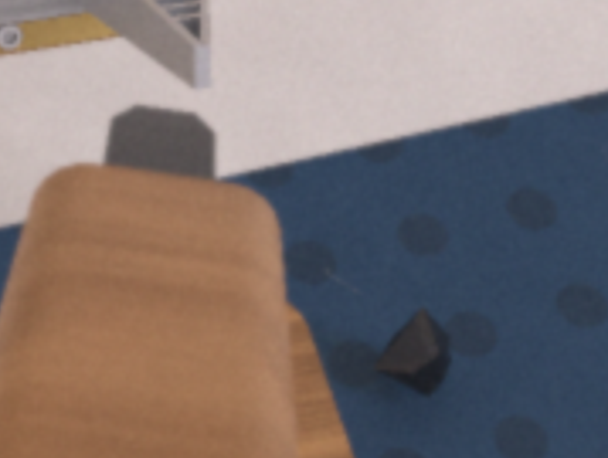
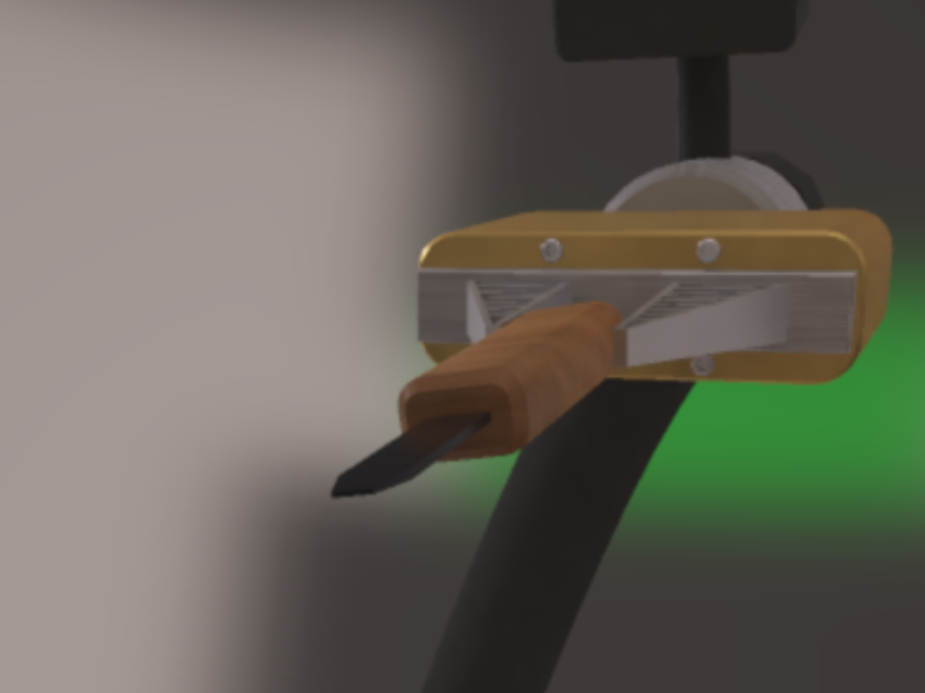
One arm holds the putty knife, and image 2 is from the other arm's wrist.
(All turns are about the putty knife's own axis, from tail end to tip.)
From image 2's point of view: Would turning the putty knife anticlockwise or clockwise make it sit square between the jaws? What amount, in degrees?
9° clockwise
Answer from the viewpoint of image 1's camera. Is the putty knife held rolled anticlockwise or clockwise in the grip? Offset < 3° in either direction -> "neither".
Clockwise
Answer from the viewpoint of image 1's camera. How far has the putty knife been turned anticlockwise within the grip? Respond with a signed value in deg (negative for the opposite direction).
-9
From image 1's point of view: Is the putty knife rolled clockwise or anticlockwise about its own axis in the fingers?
Clockwise
